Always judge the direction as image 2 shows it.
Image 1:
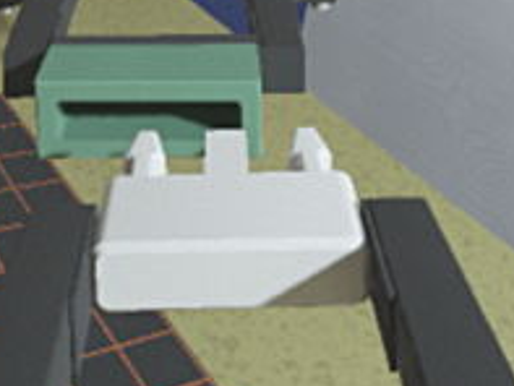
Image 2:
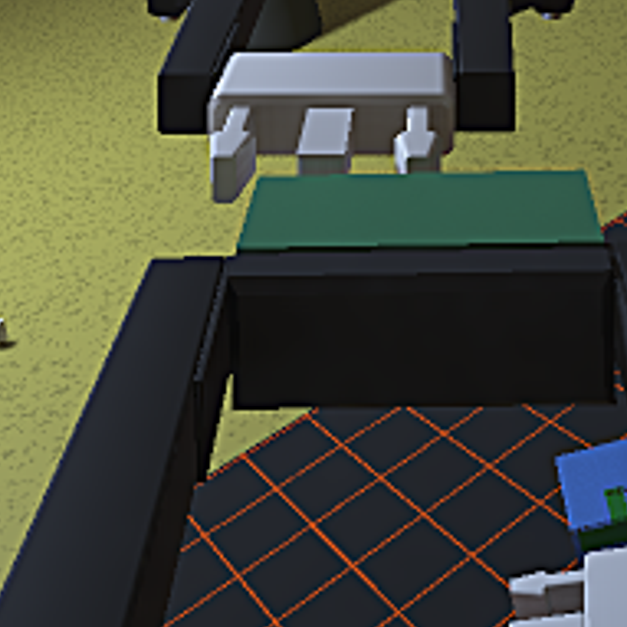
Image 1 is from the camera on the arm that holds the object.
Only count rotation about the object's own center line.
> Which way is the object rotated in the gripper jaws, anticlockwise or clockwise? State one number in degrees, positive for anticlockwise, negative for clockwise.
0
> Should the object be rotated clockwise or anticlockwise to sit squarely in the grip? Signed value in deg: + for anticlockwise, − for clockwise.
0
